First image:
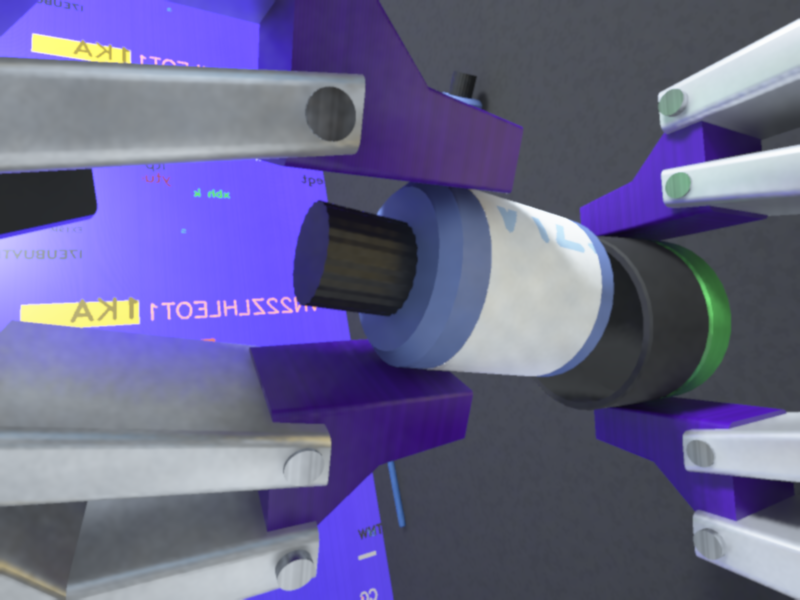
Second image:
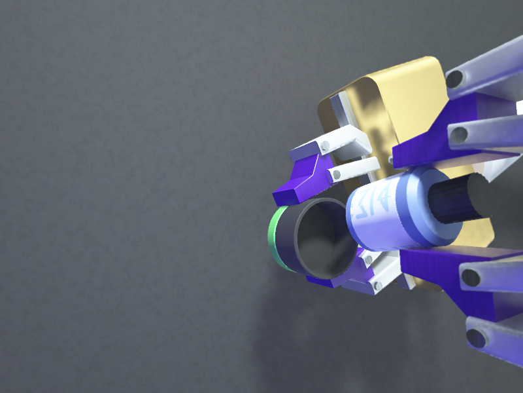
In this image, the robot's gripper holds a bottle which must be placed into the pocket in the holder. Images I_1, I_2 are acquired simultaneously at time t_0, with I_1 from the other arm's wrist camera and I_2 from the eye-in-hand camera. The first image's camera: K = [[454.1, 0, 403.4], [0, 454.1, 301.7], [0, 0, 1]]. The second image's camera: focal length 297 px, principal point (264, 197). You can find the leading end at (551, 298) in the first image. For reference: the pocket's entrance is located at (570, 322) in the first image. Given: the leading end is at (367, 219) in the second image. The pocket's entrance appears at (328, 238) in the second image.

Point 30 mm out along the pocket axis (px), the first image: (449, 327)
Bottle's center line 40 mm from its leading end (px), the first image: (335, 258)
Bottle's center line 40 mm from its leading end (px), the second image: (468, 197)
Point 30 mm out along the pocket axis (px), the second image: (382, 242)
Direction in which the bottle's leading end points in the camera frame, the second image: [-0.44, 0.22, 0.87]
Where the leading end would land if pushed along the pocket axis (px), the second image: (341, 219)
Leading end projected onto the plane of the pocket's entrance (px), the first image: (612, 297)

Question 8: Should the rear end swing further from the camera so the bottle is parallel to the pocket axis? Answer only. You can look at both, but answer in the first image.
Yes

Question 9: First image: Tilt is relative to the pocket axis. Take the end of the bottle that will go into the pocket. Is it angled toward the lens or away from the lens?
Away from the lens

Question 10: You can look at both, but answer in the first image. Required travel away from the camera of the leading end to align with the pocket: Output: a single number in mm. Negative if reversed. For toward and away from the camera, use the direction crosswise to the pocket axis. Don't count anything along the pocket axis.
+10

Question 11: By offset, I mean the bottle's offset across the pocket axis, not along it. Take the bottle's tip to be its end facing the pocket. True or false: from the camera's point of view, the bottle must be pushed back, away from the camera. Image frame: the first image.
True

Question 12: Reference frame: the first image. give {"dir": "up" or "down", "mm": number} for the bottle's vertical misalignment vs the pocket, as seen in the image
{"dir": "up", "mm": 5}

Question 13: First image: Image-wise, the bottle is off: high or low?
High
